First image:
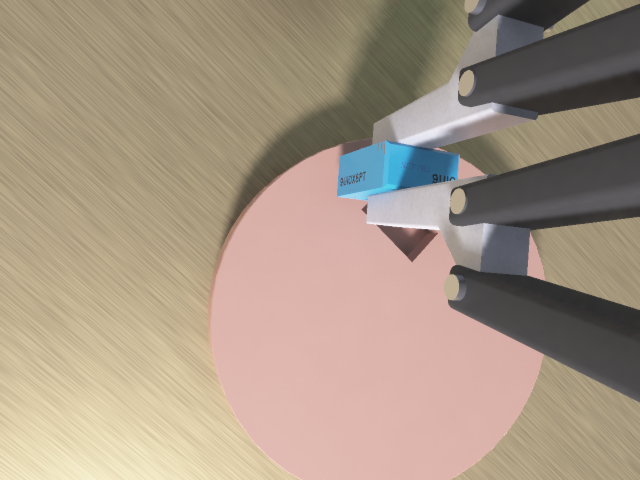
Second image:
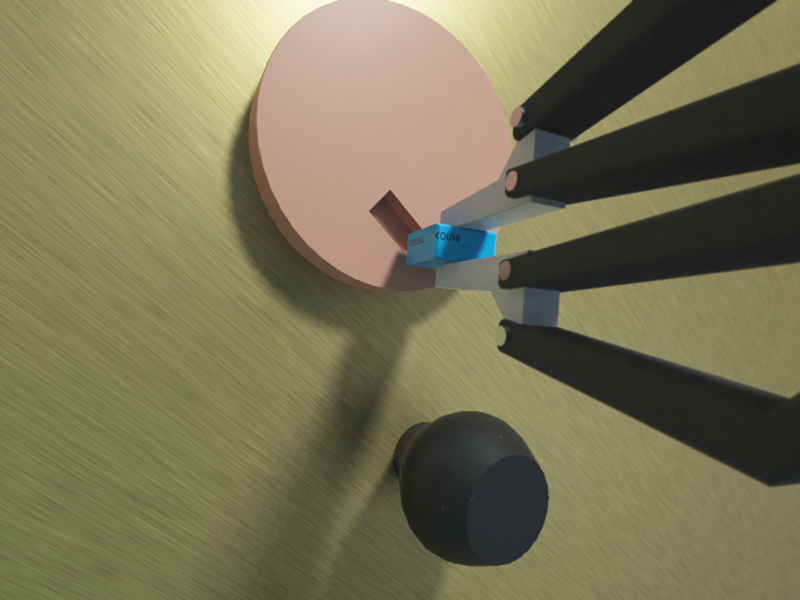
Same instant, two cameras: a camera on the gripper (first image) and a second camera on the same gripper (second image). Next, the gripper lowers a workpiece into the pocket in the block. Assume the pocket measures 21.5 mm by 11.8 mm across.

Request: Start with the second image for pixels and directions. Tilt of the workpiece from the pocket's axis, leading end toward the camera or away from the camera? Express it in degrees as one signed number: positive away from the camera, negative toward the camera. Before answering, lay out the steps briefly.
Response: If it were straight, the workpiece would be seen about 33° from end-on
It's seen about 24° from end-on
Its rear end leans 33 - 24 = 9° toward the camera, so its leading end points away from the camera
=> 9

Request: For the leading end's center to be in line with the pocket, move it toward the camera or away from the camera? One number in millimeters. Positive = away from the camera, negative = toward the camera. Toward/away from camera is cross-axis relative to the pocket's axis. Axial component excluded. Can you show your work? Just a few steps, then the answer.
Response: The second image: leading end at [433, 253], pocket at [399, 223]
The first image: leading end at [370, 181], pocket at [400, 221]
Let g be the gap along the axis, d the offset away from the second image's camera, and s the offset downward in the second image
s ≈ 13.1 mm
In the second image it looks 8.3 mm out along the axis: 0.49 g + 0.87 d - 0.07 s = 8.3
In the first image it looks -6.9 mm out along the axis: 0.39 g - 0.91 d - 0.15 s = -6.9
Solving: g = 5.2 mm, d = 7.7 mm
=> -7.7

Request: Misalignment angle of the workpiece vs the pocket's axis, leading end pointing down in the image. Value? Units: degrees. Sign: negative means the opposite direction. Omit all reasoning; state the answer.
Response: 2

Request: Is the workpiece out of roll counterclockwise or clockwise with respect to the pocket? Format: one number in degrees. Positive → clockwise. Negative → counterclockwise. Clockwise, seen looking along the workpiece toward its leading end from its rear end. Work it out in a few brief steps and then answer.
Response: Across its leading end, its midline runs from [431, 266] to [434, 240]
Matched to the pocket, that would run from [424, 262] to [441, 244]
So it's rolled about 39° counterclockwise
=> -39

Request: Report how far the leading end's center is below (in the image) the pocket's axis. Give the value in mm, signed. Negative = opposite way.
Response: 13.1

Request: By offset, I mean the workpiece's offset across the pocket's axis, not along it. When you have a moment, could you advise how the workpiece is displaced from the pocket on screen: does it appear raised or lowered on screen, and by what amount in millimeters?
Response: Lowered, 13.1 mm
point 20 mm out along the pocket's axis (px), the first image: [431, 218]
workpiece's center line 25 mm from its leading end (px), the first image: [422, 169]
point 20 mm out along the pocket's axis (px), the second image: [429, 213]
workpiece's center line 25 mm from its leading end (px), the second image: [466, 245]
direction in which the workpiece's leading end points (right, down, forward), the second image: [-0.33, -0.01, 0.95]
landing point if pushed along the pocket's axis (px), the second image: [425, 254]
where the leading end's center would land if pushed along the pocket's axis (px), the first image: [364, 183]
